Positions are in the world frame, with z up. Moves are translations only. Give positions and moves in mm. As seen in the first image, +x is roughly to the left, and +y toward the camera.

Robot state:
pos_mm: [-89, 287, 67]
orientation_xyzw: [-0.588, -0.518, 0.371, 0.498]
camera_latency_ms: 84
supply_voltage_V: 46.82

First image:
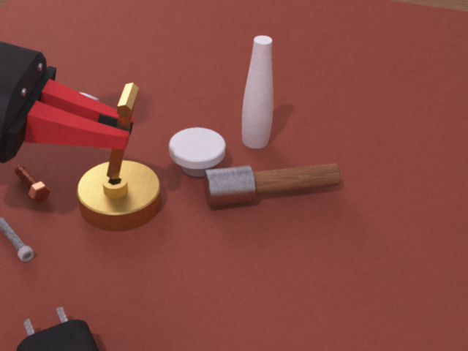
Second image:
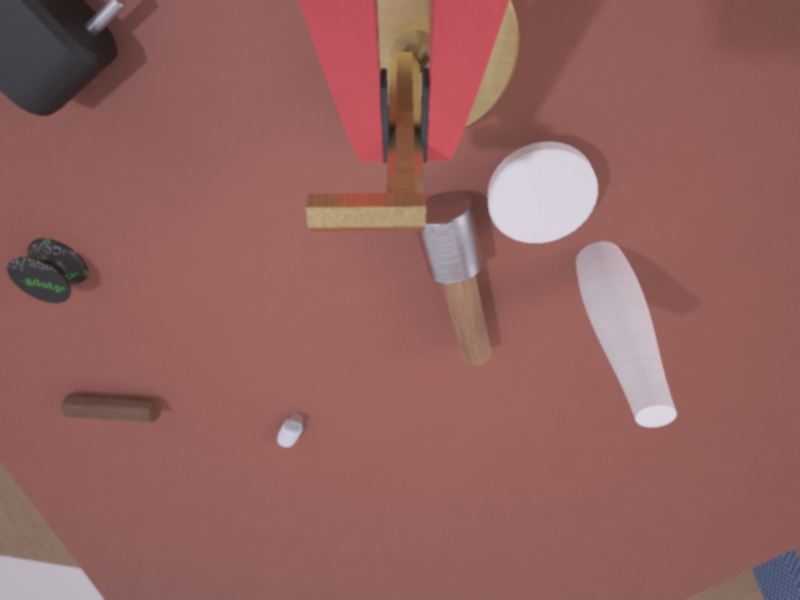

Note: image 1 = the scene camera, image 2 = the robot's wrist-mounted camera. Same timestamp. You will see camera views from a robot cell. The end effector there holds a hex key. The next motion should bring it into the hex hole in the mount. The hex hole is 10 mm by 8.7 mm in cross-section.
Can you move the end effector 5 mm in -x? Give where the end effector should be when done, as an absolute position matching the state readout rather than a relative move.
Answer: [-94, 287, 67]
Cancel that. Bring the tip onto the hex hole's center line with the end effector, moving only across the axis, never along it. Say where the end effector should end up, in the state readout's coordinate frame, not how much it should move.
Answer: [-90, 284, 67]
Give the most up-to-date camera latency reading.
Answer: 84 ms
